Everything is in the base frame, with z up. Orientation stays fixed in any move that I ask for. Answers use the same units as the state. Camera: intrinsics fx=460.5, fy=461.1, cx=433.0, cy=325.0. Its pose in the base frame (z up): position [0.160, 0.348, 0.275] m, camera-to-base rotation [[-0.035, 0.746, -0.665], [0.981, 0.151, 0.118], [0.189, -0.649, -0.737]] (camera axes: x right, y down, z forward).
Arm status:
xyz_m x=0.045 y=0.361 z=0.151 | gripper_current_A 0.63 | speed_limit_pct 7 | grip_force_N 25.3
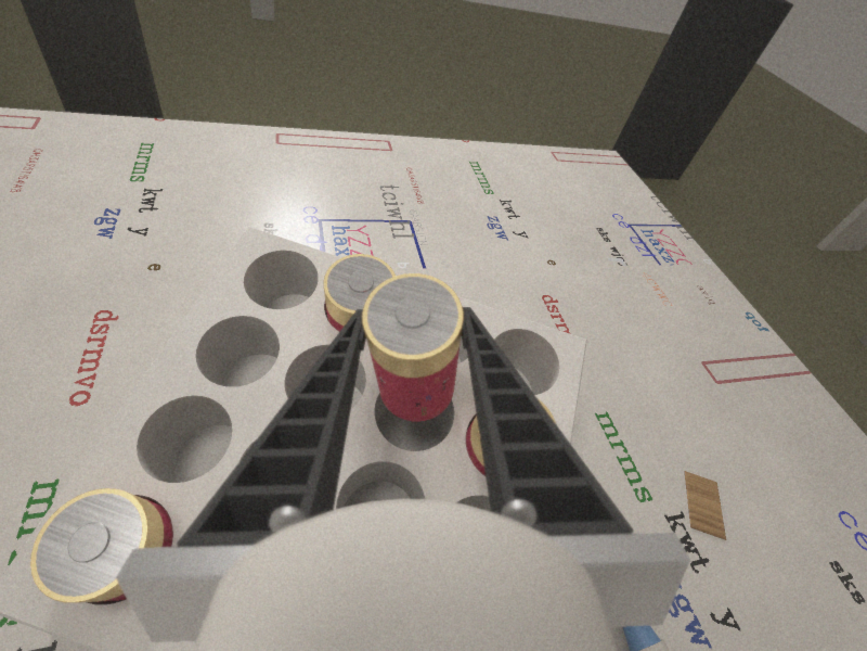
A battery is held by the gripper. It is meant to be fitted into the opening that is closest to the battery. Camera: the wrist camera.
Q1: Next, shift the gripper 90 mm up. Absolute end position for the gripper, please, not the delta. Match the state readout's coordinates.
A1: x=0.045 y=0.361 z=0.241
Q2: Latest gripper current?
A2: 0.63 A
